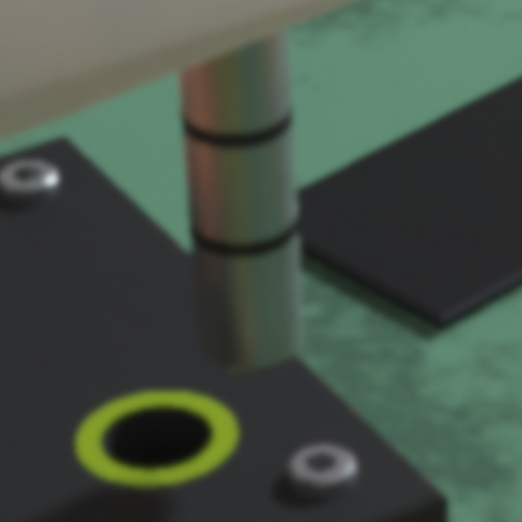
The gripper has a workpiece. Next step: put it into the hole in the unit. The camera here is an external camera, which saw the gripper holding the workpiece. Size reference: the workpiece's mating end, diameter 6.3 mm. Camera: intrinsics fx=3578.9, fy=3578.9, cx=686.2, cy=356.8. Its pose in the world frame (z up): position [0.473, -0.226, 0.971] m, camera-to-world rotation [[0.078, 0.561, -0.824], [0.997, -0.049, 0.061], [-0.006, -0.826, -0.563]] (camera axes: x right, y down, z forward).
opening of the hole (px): (157, 437)
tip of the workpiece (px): (251, 351)
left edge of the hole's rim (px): (99, 443)
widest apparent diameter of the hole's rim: 114 px
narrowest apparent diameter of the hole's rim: 65 px
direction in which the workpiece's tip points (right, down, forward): [-0.02, 0.81, 0.59]
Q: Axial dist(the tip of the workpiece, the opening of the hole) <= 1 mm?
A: no
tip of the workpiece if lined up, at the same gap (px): (147, 349)
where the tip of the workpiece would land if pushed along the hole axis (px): (259, 439)
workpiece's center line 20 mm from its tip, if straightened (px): (225, 61)
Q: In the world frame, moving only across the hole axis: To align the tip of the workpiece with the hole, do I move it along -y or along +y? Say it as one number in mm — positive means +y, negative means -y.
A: -6
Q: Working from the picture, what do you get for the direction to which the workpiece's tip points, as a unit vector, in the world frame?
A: [-0.03, -0.03, -1.00]
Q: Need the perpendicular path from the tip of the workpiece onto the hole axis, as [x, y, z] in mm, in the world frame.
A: [-0.7, -6.3, 0.0]
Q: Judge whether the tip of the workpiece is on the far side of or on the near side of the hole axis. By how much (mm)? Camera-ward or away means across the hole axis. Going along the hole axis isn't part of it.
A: near side, 1 mm
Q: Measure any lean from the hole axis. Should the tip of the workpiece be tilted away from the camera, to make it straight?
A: No
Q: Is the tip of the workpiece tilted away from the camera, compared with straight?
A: Yes
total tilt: 2°
